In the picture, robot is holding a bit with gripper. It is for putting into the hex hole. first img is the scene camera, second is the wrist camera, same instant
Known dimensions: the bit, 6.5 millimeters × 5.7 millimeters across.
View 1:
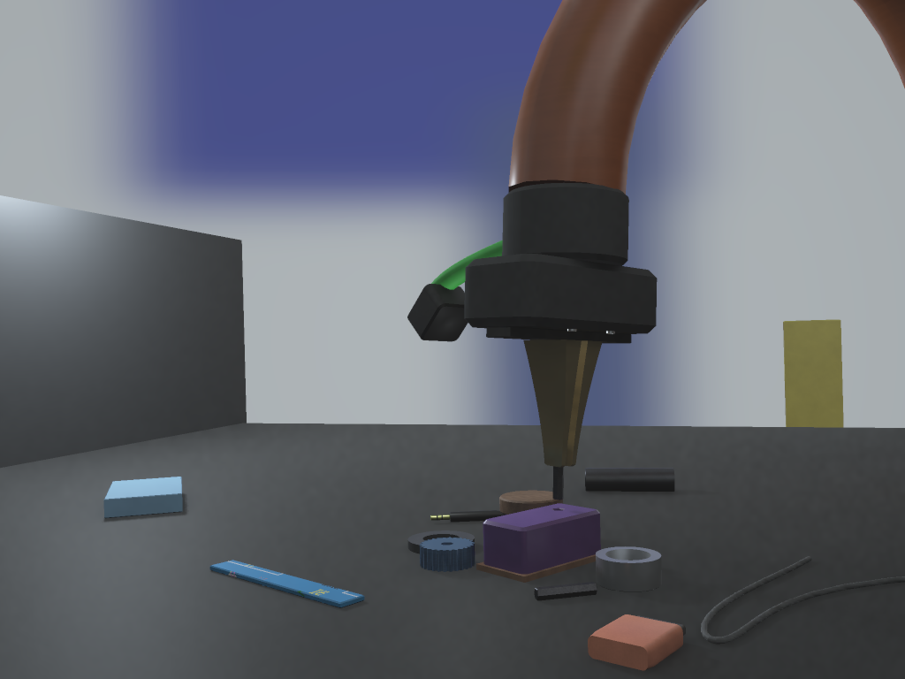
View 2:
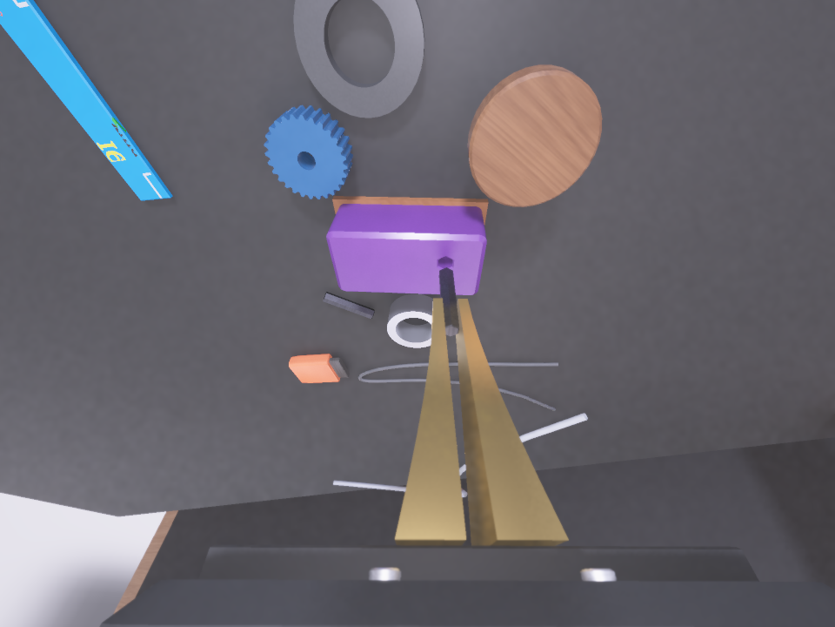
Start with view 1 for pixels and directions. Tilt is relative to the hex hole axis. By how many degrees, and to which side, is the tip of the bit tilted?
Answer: 2.7° to the left
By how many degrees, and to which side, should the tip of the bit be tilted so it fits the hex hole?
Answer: 2.7° to the right
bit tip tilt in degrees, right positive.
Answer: -2.7
